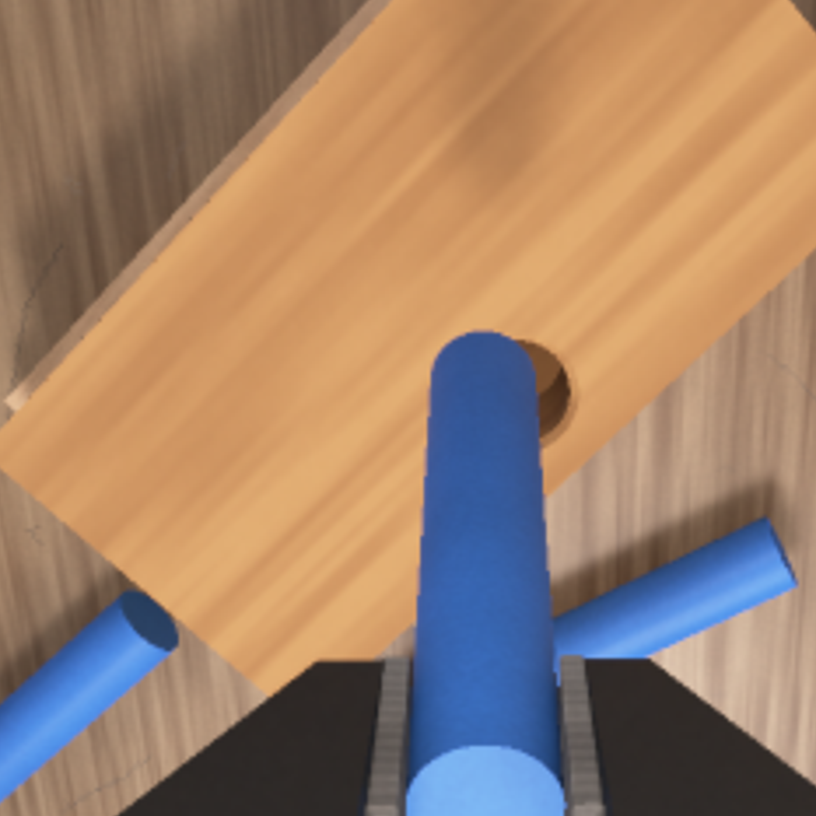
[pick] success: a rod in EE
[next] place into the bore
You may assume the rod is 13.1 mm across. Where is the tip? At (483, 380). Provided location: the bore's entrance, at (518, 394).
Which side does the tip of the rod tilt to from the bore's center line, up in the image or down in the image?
Up
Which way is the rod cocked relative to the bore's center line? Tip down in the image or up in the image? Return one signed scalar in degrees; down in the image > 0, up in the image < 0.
-9.0
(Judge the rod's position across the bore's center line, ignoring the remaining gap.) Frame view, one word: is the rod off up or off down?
up
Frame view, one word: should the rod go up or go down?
down
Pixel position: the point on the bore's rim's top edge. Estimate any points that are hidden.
(517, 342)
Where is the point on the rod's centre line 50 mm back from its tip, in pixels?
(484, 589)
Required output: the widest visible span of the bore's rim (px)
105 px
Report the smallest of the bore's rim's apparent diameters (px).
103 px
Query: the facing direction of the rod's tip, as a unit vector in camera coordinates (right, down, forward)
[-0.03, -0.59, 0.81]
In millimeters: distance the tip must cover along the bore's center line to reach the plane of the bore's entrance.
32.4 mm
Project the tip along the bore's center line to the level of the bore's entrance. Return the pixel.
(482, 320)
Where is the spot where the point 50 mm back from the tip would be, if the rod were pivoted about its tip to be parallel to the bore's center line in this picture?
(483, 517)
